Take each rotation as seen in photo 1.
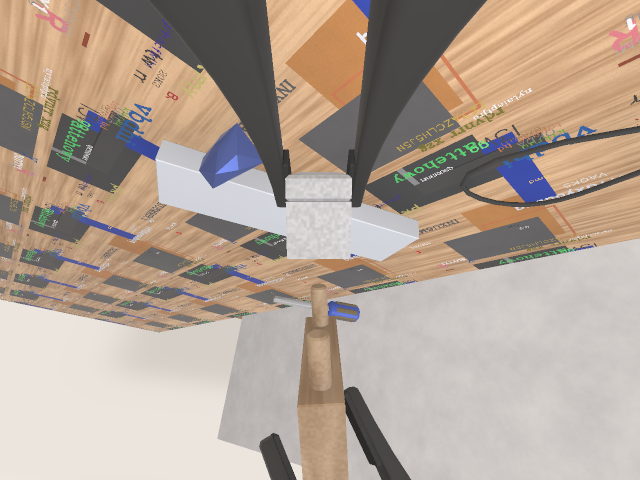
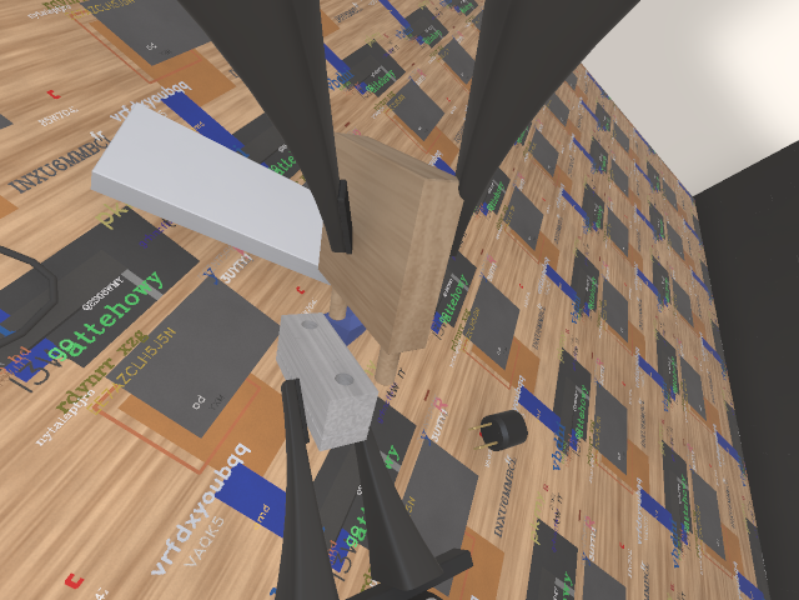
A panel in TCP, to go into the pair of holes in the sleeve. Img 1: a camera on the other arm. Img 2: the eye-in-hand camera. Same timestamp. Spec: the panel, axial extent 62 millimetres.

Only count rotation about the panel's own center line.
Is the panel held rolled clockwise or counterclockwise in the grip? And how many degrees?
30 degrees clockwise
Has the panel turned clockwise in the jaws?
yes
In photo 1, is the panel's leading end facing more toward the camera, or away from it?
toward
